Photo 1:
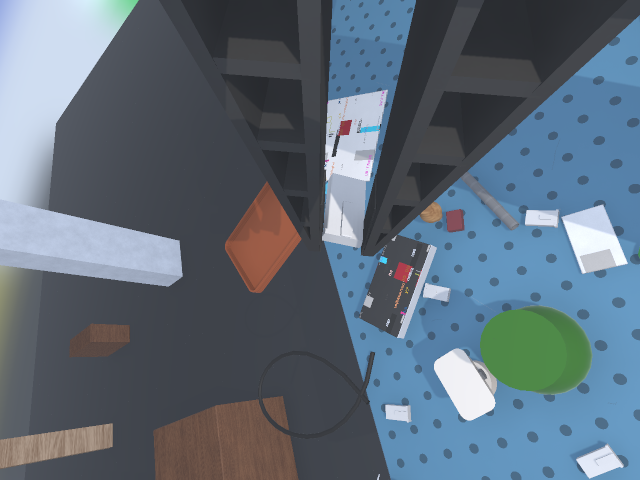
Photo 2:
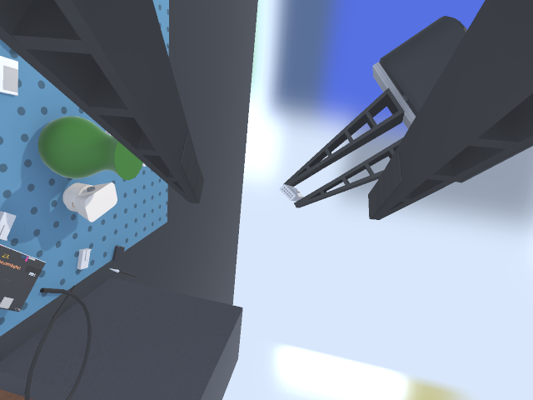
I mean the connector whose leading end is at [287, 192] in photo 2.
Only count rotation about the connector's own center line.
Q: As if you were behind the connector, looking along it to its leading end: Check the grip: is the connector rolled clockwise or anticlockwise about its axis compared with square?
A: Clockwise
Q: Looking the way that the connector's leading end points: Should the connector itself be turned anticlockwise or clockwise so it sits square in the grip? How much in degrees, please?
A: Anticlockwise, 16°
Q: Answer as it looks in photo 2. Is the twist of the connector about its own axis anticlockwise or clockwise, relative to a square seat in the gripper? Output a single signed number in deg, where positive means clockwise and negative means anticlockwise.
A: -16
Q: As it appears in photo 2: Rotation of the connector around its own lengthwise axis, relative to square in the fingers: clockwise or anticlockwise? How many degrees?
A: Anticlockwise, 16°
